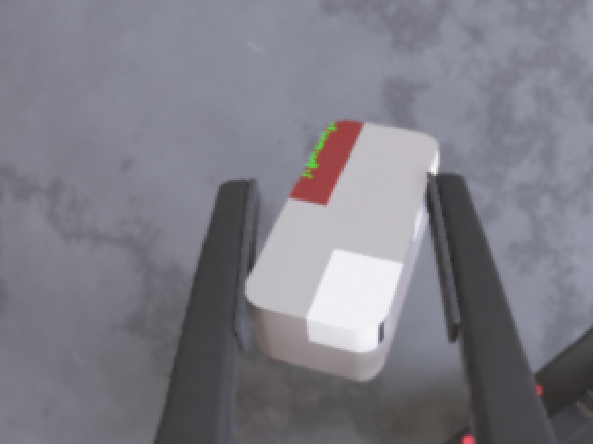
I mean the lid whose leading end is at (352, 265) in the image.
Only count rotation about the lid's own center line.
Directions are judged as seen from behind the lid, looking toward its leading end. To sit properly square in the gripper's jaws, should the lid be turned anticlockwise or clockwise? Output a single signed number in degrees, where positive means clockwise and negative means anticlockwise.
-19
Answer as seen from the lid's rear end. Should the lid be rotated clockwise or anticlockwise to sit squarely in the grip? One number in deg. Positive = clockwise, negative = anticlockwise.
-19
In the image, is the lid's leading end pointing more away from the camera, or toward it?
away
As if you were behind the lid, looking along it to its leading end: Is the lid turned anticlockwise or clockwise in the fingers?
clockwise
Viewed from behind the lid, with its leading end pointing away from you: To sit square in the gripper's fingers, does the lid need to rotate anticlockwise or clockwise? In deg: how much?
19° anticlockwise
